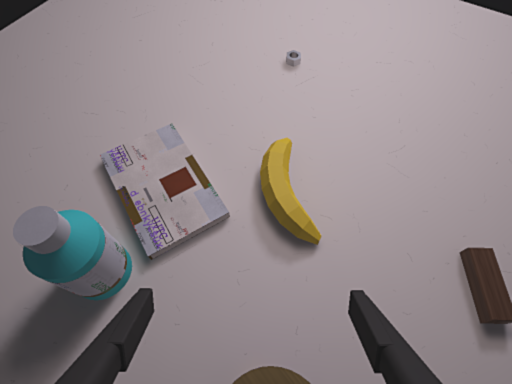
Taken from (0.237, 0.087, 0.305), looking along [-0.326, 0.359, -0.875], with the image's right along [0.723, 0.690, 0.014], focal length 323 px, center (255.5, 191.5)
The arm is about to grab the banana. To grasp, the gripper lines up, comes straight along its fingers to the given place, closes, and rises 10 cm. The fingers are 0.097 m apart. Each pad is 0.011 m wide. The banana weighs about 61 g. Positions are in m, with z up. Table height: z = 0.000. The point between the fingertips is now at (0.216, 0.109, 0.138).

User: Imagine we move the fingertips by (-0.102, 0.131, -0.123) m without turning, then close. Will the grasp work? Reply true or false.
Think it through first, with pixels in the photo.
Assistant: Open fingertips: (223, 163) and (312, 164)
Their height above the table: 0.015 m
Way in: clear.
The fingers overlap it by 0.022 m from their tips.
Width at the pads: 0.029 m
Once gripped, the pads press on it head-on.
Weight: about 61 g
Center of mass: (282, 186)
The pads can hold that.
Answer: true
